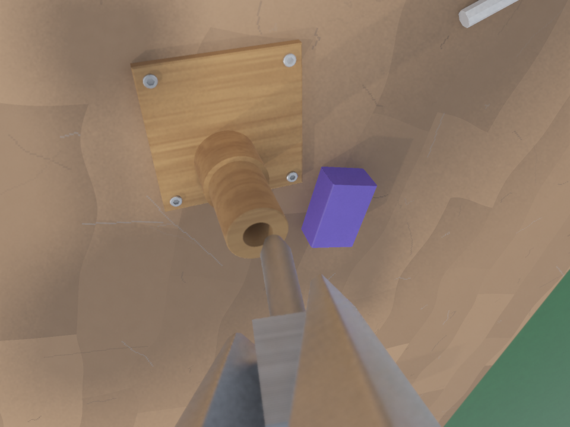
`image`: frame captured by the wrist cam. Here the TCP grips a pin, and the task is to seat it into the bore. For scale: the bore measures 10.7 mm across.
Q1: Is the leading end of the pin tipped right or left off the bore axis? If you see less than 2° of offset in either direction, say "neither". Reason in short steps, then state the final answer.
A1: Leading end at [273, 240]
30 mm back along its center line: [287, 313]
If it were straight, that would be at [304, 309]
The difference has a component of 17.0 px left
At about 3.59 px/mm, that's 17.0 / 3.59 = 4.7 mm
Its back end leans asin(4.7 / 30) = 9° that way, so its leading end points right
Answer: right

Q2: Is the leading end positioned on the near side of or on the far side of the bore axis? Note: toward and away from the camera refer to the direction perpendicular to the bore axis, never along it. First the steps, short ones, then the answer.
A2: Leading end at [273, 240], bore at [258, 234]
Gap along the axis ≈ 7.4 mm
Pushed straight in, it lands at [266, 227]
Its miss has a component of 3.6 px to the near side
Scale that way ≈ 2.16 px/mm
Offset = 3.6 / 2.16 = 1.7 mm
Answer: near side
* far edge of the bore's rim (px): [262, 245]
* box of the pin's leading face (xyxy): [264, 234, 281, 247]
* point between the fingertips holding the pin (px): [290, 320]
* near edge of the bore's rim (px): [253, 224]
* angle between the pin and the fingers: 15°
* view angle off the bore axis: 43°
